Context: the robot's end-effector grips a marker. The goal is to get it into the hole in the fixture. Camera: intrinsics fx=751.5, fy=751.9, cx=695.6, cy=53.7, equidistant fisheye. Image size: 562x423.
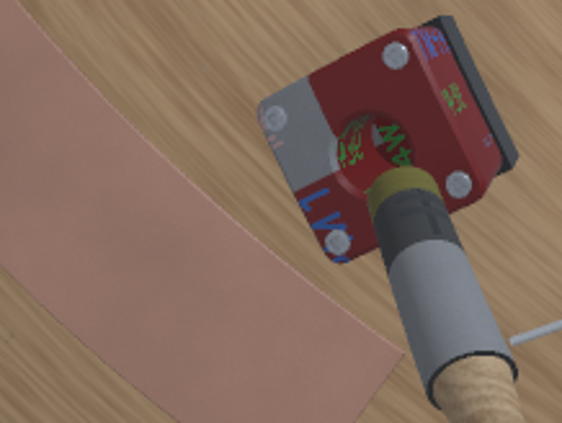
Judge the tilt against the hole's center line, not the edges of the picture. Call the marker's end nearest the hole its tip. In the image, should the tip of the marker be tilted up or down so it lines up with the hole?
down
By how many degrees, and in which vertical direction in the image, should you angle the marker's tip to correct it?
23.1° down
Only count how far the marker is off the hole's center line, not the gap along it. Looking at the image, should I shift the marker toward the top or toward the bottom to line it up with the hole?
Shift it toward the top of the image.
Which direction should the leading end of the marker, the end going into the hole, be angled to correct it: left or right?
right
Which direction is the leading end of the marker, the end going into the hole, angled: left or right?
left
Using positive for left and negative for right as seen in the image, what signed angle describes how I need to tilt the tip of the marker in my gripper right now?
-22.5°
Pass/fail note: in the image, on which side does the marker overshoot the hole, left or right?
Right
